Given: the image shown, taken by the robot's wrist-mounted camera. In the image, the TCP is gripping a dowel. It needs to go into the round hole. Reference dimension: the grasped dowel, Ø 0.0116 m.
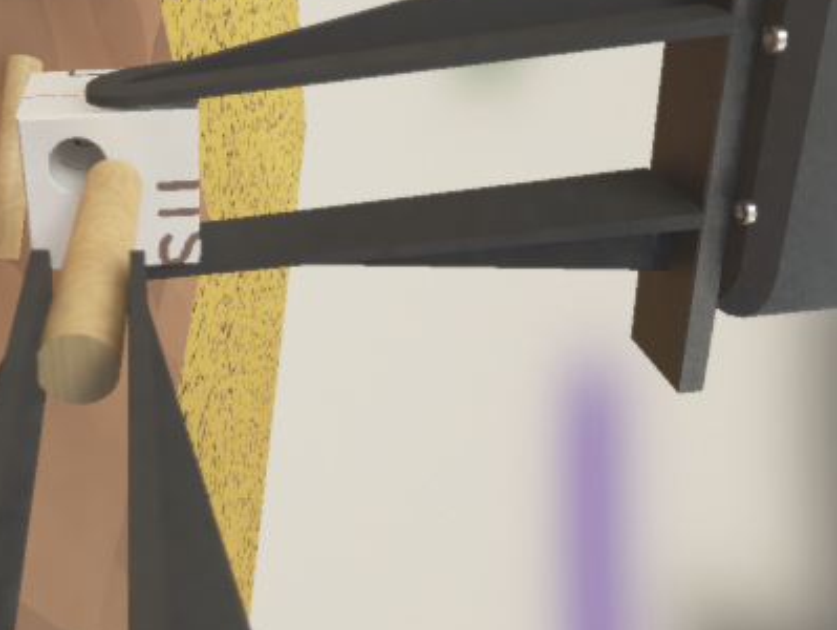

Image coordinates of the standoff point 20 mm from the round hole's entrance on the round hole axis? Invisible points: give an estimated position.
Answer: (71, 208)
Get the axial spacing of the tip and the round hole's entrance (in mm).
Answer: 0.5
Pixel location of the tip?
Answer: (113, 186)
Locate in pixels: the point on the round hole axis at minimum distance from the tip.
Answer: (77, 167)
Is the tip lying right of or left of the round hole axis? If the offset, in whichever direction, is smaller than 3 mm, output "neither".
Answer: right
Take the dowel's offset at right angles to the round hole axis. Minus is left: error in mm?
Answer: 7.6 mm
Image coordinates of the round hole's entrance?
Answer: (77, 166)
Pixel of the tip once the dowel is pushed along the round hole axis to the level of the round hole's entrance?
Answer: (113, 184)
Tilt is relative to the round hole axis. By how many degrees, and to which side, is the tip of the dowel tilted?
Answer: 4° to the right
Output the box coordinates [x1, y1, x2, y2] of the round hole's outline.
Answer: [47, 138, 106, 193]
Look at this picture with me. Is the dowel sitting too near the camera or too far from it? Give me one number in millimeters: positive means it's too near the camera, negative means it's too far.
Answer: -3.3 mm
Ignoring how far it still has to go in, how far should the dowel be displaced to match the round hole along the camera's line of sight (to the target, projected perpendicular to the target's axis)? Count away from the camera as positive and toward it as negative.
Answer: -3.3 mm
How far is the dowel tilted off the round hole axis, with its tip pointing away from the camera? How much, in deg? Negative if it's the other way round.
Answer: 0
